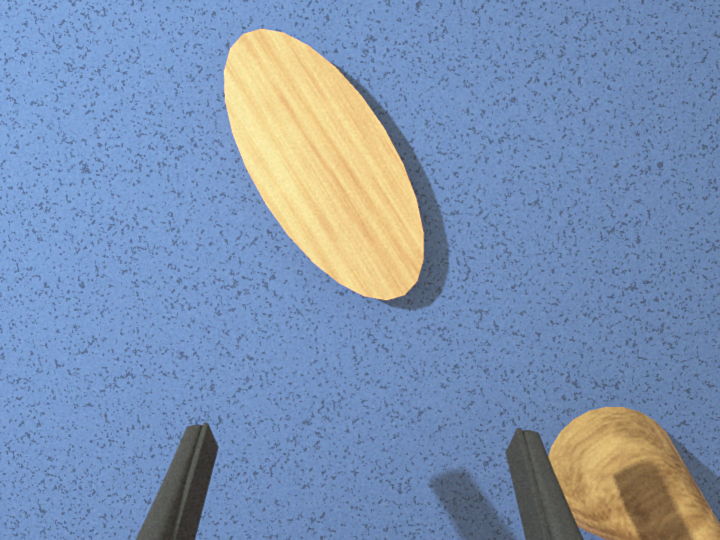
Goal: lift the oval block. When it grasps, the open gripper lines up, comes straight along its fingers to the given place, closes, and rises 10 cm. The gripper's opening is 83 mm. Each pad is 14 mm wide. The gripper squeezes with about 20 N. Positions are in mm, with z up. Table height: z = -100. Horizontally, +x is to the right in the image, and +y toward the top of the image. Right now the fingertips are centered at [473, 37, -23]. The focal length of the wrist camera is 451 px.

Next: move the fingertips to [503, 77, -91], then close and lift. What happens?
A finger hits the oval block on the way in.

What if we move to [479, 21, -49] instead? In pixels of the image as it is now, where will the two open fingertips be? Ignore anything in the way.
[259, 449] and [503, 453]
